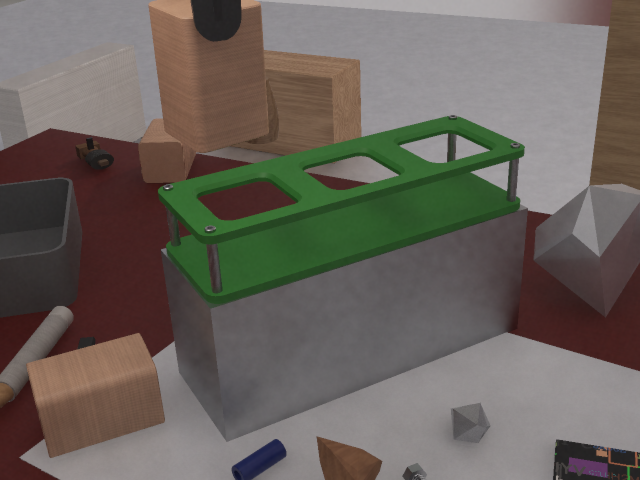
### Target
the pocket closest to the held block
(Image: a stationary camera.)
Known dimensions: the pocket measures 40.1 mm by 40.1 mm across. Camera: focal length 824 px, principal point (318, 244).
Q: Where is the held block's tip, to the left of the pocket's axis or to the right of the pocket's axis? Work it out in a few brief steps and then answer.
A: Leading end at (216, 132), pocket at (246, 194)
Gap along the axis ≈ 34.5 mm
Pushed straight in, it lands at (223, 200)
Its miss has a component of 22.9 px to the left
Scale that way ≈ 2.1 px/mm
Offset = 22.9 / 2.1 = 10.9 mm
=> left
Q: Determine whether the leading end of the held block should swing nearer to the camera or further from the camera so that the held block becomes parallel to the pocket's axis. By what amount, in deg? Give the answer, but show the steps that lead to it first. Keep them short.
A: If it were straight, the held block would be seen about 70° from end-on
It's seen about 68° from end-on
Its top leans 70 - 68 = 2° nearer to the camera, so its leading end points further from the camera
=> 2° nearer
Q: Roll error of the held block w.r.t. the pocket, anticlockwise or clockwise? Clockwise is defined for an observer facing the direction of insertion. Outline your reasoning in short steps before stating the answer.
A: Across its leading end, its midline runs from (180, 142) to (250, 122)
Matched to the pocket, that would run from (178, 140) to (252, 124)
So it's rolled about 6° anticlockwise
=> anticlockwise
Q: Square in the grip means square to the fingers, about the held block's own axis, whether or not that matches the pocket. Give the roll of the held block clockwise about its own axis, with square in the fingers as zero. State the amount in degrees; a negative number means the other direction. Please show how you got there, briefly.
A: Across its leading end, its midline runs from (180, 142) to (250, 122)
Square in the fingers, that would run from (177, 138) to (254, 126)
So it's rolled about 15° anticlockwise
=> -15
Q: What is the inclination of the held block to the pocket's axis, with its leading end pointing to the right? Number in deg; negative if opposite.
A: -1
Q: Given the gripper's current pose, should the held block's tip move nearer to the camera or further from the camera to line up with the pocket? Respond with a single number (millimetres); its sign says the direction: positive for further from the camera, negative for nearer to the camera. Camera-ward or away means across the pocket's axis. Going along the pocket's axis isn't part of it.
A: 4.3
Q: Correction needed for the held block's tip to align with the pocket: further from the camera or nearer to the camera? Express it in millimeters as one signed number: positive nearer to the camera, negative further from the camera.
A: -4.3
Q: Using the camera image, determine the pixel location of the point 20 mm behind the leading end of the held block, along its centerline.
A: (212, 89)
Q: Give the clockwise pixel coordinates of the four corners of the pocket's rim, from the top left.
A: (191, 190), (265, 171), (302, 199), (224, 220)
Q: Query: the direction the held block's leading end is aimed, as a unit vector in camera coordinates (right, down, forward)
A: [0.03, 0.87, 0.49]
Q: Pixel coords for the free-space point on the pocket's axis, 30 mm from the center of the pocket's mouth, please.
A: (240, 136)
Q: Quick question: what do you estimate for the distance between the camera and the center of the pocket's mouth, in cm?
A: 39.8 cm
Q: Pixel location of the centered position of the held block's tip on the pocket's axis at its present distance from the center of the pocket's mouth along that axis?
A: (240, 126)
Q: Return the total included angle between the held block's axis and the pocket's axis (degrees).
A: 2
